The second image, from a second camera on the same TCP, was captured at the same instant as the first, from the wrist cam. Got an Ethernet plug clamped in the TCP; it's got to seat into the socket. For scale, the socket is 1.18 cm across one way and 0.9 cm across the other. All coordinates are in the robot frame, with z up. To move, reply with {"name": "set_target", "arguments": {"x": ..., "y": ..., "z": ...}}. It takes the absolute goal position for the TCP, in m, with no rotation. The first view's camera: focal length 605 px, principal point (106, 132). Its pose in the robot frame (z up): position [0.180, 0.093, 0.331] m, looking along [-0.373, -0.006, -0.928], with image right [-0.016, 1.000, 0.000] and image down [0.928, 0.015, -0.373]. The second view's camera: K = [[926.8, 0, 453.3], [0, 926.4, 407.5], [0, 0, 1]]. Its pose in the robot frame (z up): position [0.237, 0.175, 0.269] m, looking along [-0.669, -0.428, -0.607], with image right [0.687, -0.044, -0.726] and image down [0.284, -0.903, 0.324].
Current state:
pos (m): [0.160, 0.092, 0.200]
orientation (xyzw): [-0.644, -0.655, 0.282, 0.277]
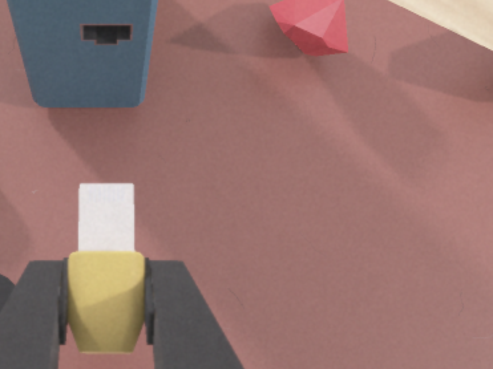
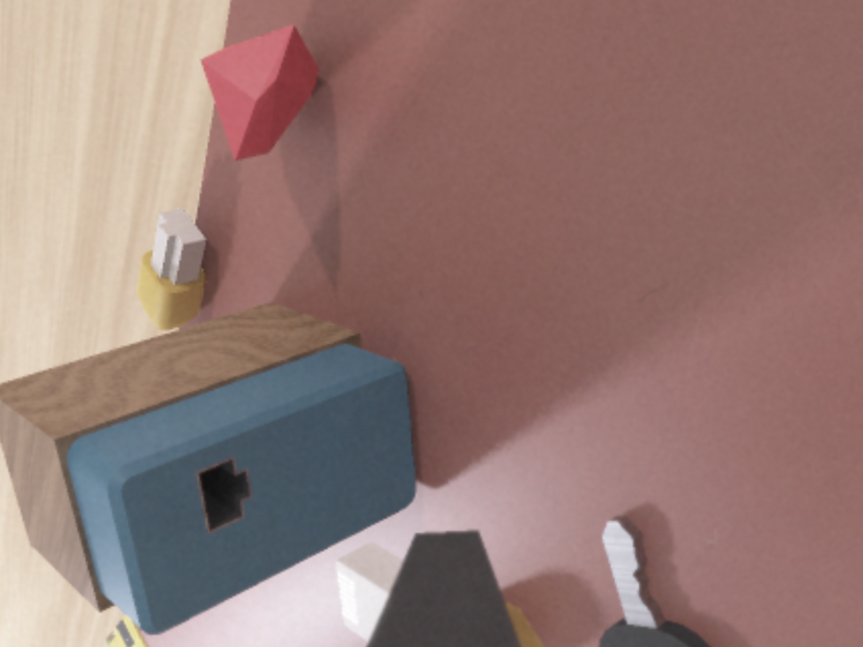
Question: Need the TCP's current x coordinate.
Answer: 0.160 m
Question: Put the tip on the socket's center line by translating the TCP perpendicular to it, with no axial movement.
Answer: {"name": "set_target", "arguments": {"x": 0.160, "y": 0.092, "z": 0.200}}
